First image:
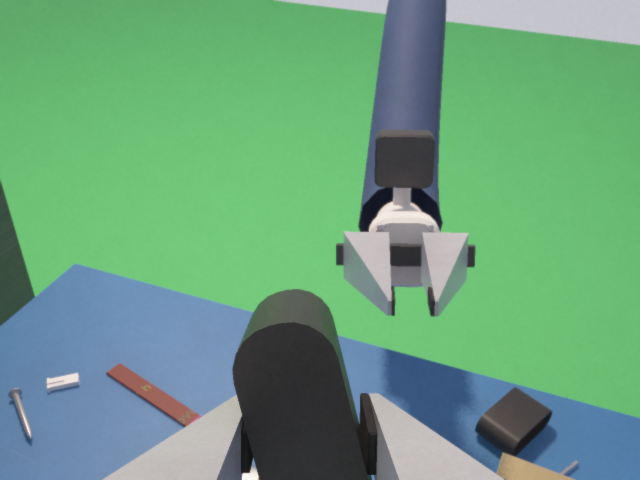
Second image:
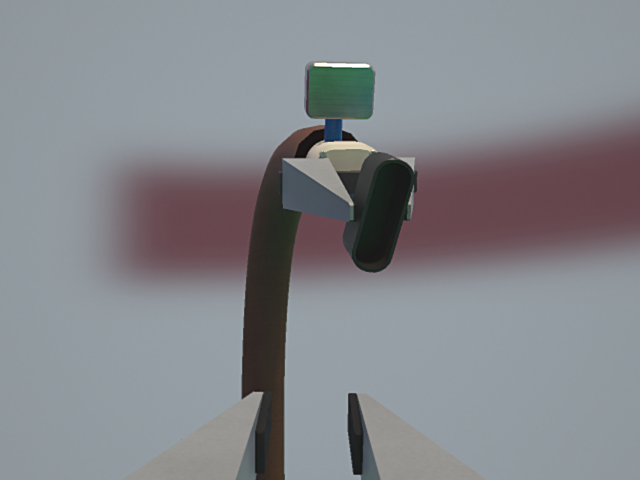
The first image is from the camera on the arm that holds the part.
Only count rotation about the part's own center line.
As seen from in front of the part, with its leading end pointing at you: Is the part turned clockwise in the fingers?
yes
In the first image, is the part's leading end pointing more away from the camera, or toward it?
away
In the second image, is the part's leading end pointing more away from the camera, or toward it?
toward
